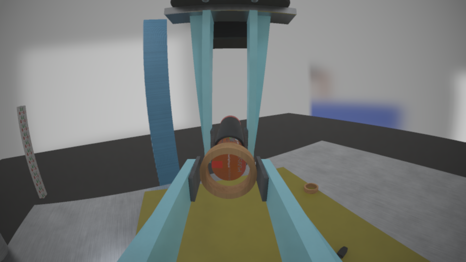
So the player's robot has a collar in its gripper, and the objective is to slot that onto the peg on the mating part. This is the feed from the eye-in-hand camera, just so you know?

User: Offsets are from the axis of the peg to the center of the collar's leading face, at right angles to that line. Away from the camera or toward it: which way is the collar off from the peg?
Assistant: toward
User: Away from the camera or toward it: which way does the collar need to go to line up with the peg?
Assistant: away
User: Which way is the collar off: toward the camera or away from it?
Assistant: Toward the camera, 5.7 mm.
